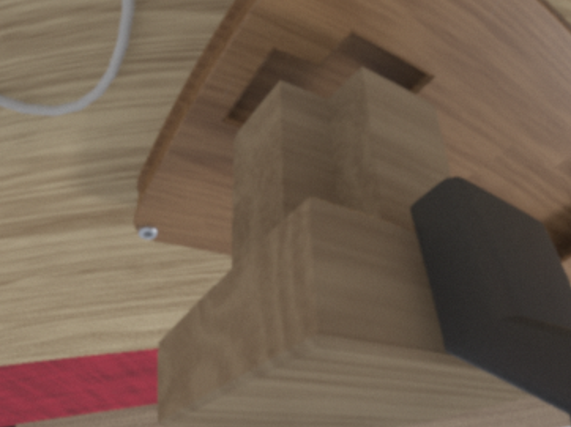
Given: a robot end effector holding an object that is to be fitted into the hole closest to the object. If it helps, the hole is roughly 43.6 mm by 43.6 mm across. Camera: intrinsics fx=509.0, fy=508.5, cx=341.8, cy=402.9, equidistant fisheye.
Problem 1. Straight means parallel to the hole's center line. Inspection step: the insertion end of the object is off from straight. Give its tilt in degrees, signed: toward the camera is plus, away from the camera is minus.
5°
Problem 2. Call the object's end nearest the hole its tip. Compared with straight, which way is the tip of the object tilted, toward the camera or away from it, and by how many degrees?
Toward the camera, 5°
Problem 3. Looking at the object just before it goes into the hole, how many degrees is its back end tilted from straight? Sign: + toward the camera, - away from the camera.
-5°
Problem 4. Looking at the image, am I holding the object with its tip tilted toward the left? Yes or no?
No
